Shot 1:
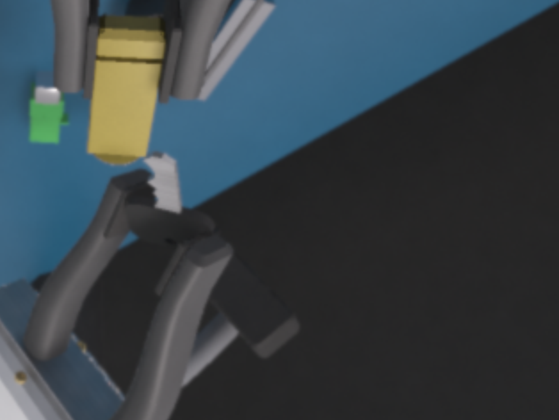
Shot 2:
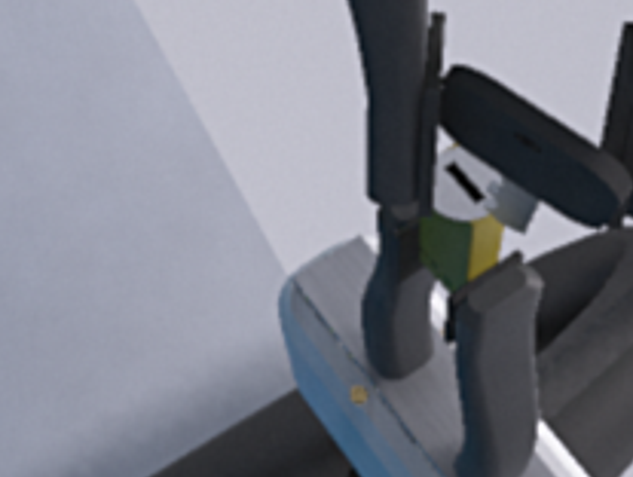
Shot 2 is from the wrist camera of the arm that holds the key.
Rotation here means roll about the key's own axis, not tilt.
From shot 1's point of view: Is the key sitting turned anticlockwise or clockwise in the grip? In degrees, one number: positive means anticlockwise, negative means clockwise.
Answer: 31
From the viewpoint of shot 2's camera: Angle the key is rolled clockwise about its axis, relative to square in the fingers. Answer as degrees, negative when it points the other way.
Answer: 31
